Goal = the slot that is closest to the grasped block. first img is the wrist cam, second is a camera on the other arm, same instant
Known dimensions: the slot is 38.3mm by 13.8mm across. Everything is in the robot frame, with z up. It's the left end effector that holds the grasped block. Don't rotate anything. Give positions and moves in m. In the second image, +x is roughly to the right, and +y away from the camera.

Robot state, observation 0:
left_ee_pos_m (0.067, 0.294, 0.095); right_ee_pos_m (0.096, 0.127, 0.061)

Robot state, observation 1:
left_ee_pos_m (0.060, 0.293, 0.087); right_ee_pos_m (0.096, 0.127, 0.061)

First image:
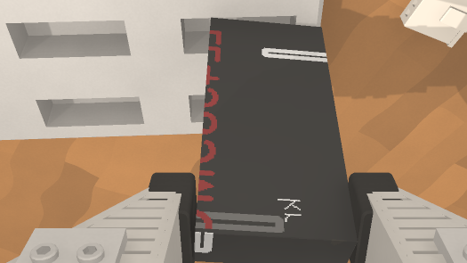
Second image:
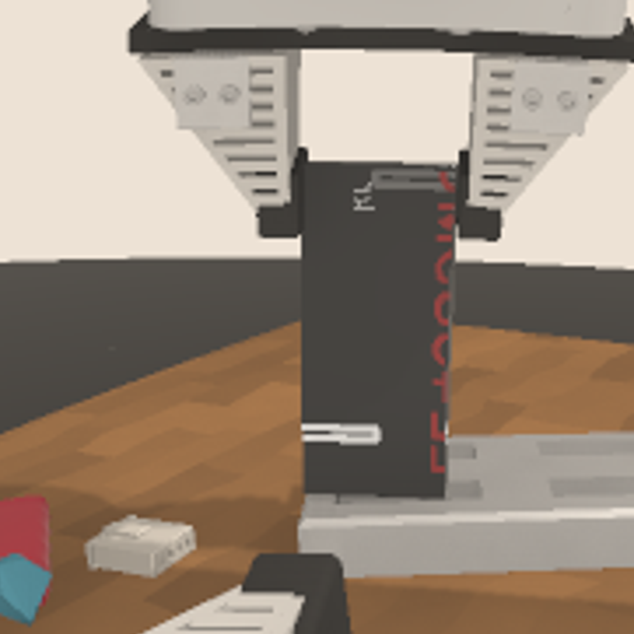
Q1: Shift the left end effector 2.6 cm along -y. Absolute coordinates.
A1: (0.060, 0.267, 0.087)
